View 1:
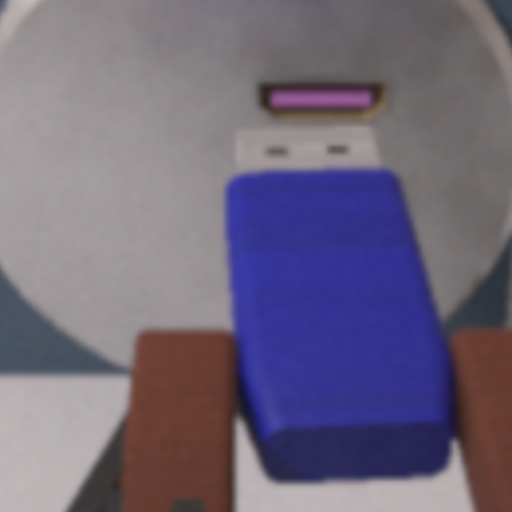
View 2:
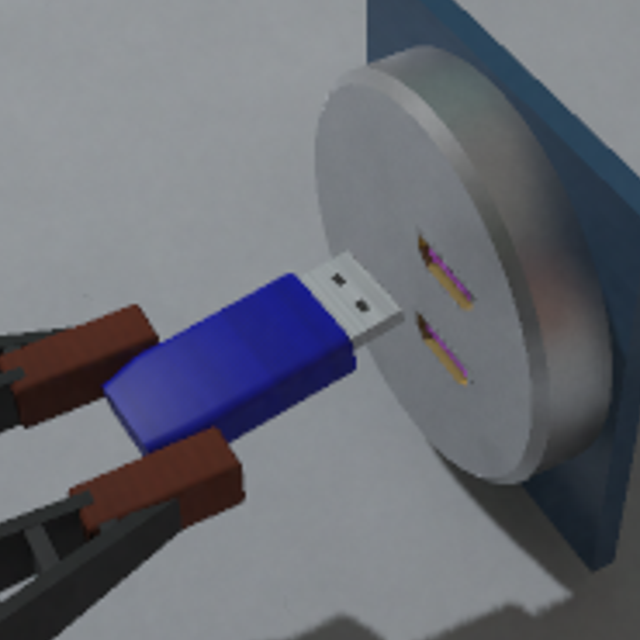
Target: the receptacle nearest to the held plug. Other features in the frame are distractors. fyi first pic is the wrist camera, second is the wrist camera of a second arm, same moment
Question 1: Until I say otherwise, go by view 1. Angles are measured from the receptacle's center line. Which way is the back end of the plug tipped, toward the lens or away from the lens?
Away from the lens
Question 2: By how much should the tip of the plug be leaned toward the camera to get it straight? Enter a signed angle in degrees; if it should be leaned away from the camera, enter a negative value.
-7°
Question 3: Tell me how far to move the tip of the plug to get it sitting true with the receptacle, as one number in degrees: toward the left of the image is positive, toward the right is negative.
-2°
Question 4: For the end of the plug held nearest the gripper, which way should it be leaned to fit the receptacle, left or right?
left
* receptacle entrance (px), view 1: [321, 101]
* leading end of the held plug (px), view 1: [302, 144]
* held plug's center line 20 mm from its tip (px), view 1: [325, 273]
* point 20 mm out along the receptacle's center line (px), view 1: [335, 194]
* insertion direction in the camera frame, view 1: [0.00, -0.37, 0.93]
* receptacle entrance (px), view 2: [445, 276]
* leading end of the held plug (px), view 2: [377, 289]
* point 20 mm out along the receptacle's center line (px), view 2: [321, 326]
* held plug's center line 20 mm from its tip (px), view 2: [256, 357]
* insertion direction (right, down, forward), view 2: [0.88, -0.35, 0.31]
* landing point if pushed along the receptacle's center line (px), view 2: [435, 265]
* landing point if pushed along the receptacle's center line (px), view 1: [298, 103]
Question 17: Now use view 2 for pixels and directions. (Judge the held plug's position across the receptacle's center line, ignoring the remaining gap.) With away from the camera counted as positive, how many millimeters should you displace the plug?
-2 mm
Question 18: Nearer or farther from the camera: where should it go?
nearer
